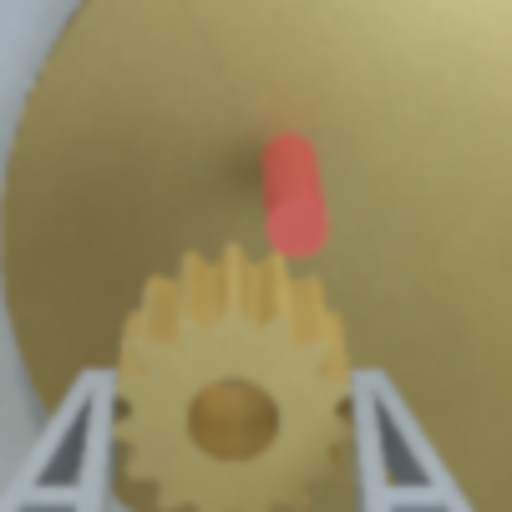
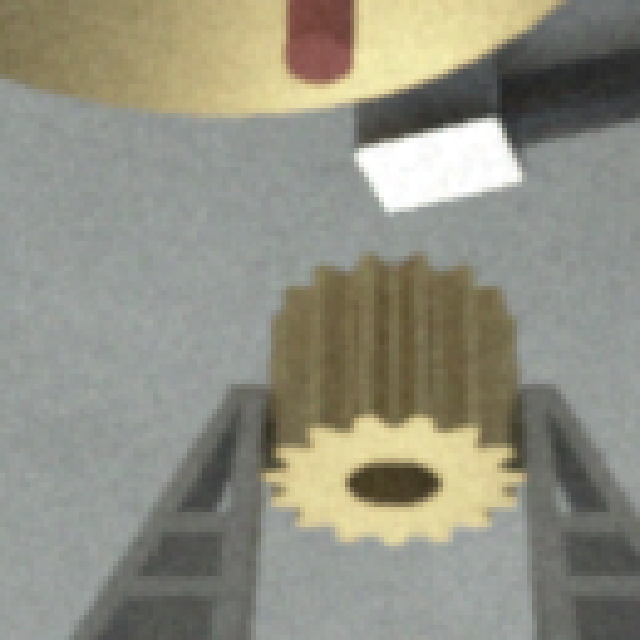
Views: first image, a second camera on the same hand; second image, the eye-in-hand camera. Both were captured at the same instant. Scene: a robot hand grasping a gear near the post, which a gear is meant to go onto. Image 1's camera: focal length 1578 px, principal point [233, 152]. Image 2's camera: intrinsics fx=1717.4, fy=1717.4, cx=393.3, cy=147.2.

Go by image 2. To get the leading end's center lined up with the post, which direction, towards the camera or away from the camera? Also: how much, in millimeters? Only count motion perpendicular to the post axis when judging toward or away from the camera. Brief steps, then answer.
Image 2: leading end at [393, 323], post at [319, 61]
Image 1: leading end at [233, 348], post at [297, 228]
Let g be the gap along the axis, d the offset away from image 2's camera, and s the offset to the right in image 2
s ≈ 8.4 mm
In image 2 it looks 25.5 mm out along the axis: 0.73 g + 0.68 d - 0.02 s = 25.5
In image 1 it looks 12.2 mm out along the axis: 0.33 g - 0.93 d - 0.14 s = 12.2
Solving: g = 36.5 mm, d = -1.4 mm
Answer: Away, 1.4 mm
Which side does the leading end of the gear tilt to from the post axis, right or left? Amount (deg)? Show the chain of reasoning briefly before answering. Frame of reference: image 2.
Leading end at [393, 323]
10 mm back along its center line: [393, 411]
If it were straight, that would be at [393, 411]
The difference has a component of 0.0 px right
At about 10.53 px/mm, that's 0.0 / 10.53 = 0.0 mm
Its back end leans asin(0.0 / 10) = 0° that way
Answer: 0 deg
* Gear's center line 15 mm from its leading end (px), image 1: [233, 408]
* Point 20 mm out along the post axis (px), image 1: [303, 282]
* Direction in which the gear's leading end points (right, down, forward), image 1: [0.00, -0.28, 0.96]
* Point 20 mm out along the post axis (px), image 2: [314, 200]
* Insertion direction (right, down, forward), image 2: [0.00, -0.77, 0.64]
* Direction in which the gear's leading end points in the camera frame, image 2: [0.00, -0.77, 0.64]
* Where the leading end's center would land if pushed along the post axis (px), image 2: [393, 53]
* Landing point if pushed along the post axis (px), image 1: [233, 237]
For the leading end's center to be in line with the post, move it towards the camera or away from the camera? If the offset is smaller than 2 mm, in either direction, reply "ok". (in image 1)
ok
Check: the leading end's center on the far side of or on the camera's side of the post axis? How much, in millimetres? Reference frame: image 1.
Far side, 0.8 mm
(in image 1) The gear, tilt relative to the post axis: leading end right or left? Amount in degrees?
0 deg
